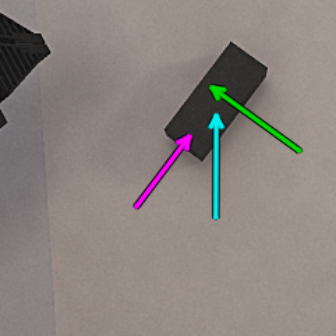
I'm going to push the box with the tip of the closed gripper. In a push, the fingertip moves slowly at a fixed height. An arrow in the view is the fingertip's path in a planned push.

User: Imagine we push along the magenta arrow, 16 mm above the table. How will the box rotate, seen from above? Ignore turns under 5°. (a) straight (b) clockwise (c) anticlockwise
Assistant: a
